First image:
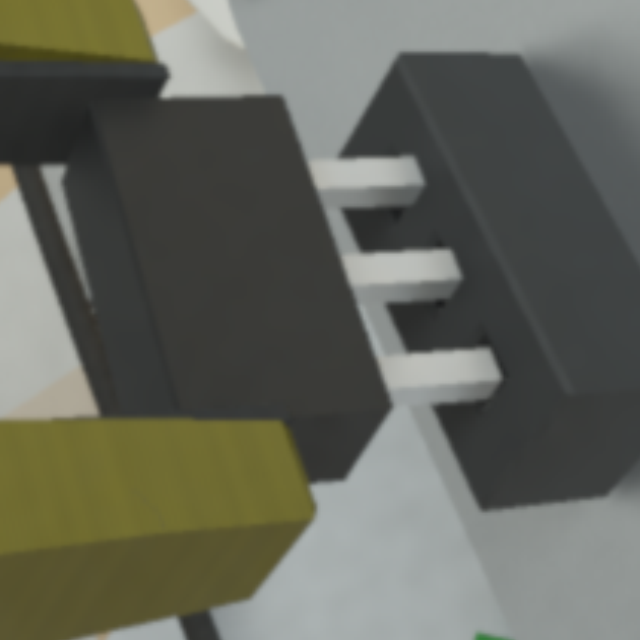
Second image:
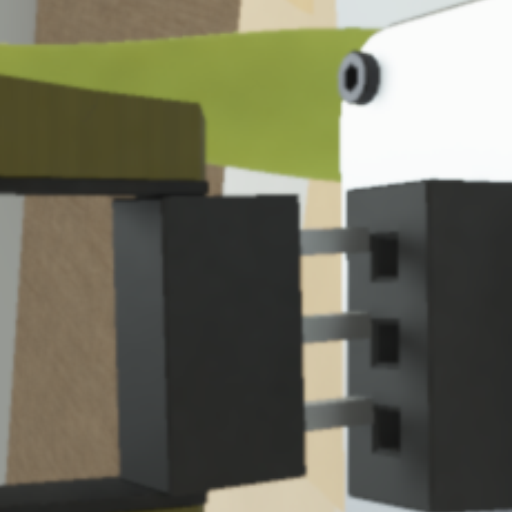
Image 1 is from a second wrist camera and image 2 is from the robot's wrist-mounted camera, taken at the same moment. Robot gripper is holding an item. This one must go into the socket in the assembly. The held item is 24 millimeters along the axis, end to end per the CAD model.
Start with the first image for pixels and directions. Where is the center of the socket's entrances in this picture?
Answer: (434, 275)
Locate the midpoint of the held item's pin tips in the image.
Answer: (449, 274)
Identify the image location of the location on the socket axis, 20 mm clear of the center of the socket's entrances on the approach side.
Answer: (179, 289)
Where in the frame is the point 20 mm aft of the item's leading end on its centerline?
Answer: (177, 289)
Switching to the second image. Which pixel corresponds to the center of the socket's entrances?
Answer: (385, 343)
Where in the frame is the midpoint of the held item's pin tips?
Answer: (363, 324)
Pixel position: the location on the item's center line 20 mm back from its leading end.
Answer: (181, 339)
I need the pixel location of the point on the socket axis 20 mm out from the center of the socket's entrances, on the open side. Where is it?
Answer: (192, 346)
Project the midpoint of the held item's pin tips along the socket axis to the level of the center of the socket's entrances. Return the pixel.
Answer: (369, 324)
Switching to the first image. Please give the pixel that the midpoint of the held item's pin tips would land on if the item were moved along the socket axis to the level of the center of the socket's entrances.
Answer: (458, 273)
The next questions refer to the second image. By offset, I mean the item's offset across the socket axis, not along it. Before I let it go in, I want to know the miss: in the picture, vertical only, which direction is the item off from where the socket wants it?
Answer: Up
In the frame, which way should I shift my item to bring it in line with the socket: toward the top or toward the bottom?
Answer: bottom
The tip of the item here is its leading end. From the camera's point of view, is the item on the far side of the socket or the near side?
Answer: The far side
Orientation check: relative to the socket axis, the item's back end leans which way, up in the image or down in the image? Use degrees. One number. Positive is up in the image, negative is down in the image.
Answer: -3
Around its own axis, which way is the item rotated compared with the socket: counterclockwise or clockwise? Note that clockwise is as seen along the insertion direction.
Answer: Clockwise
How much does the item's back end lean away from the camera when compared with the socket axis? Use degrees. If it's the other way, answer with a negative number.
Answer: -5
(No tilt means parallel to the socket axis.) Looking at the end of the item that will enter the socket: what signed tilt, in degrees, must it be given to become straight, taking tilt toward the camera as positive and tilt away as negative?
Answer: 5°
